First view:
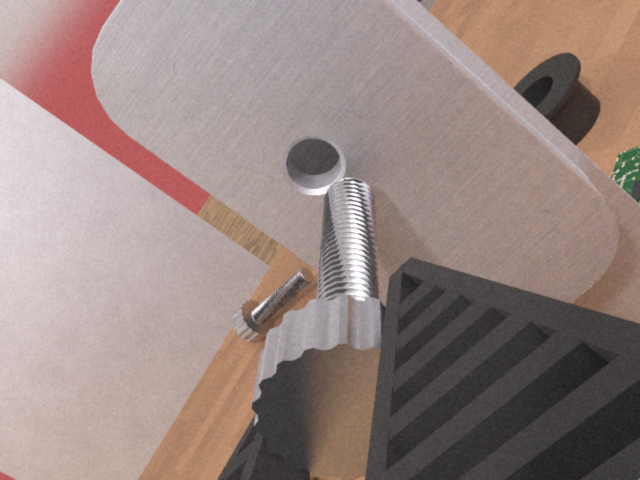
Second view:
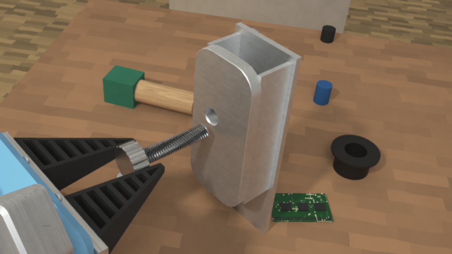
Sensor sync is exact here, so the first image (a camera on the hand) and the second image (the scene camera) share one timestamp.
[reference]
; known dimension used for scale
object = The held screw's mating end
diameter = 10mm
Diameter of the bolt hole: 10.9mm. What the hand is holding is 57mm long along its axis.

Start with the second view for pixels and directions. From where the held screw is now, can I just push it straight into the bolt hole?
No. Swing the held screw's tail end 2° down in the image and 2° toward the camera, pivoting on its tip. Shift the held screw 6 mm up in the image and 5 mm toward the camera. Then slide it straight in.
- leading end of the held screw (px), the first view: (349, 199)
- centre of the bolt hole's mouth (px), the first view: (313, 166)
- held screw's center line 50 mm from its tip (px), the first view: (346, 377)
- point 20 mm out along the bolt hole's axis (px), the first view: (311, 212)
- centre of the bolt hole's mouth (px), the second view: (211, 116)
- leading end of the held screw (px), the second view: (204, 131)
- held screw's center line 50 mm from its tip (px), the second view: (135, 160)
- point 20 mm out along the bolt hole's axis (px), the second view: (186, 128)
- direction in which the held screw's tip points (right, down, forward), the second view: [0.78, -0.34, 0.53]
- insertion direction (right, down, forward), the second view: [0.74, -0.37, 0.56]
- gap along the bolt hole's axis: 6 mm
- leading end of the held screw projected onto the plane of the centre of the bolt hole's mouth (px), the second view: (211, 127)
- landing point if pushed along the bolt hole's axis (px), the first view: (348, 185)
